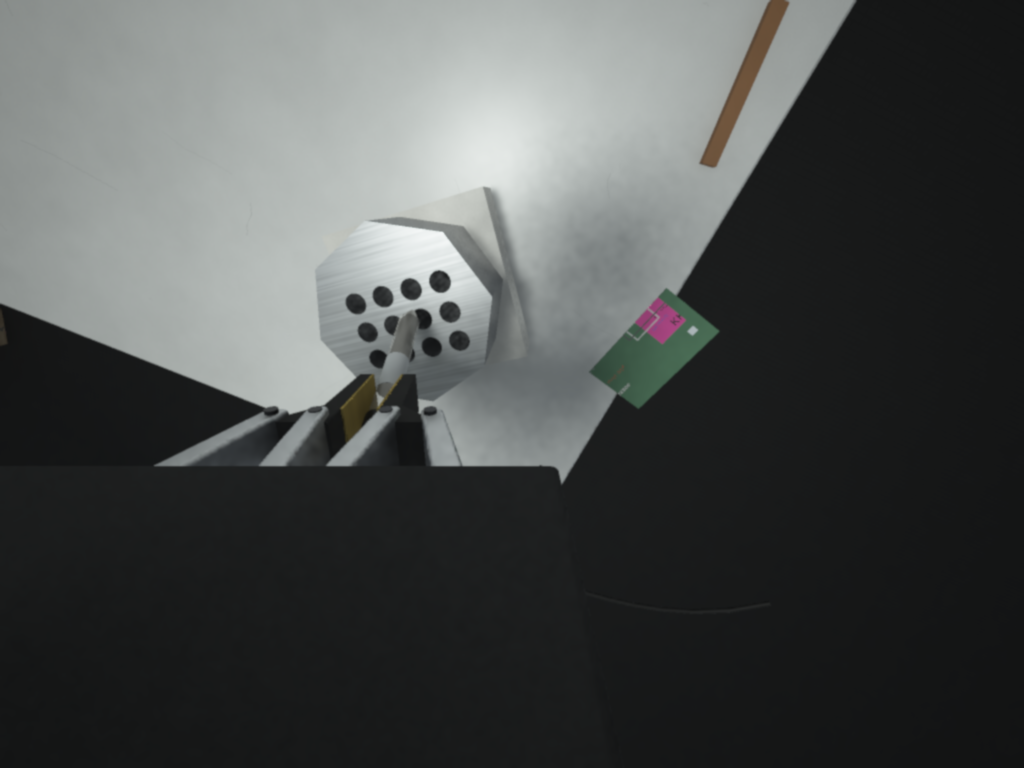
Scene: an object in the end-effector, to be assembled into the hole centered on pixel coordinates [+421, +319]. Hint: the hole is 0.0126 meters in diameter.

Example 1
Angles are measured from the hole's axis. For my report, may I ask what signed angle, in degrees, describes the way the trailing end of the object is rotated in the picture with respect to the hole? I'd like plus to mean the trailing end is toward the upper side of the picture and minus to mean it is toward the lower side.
-19.4°

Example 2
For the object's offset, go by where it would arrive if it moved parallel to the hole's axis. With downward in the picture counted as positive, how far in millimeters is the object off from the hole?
-5.6 mm

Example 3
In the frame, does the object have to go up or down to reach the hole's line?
It has to go down in the frame.

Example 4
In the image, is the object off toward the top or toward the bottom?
Top

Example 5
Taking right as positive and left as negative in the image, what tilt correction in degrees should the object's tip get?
5.9°

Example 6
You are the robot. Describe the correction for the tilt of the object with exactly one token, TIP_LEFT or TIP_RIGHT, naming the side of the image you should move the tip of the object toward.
TIP_RIGHT

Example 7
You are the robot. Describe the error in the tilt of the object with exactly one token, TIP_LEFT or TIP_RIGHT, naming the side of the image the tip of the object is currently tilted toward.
TIP_LEFT

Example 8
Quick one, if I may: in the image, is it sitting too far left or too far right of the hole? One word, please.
left

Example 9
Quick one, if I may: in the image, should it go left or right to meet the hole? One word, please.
right

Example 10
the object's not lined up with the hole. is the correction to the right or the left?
to the right
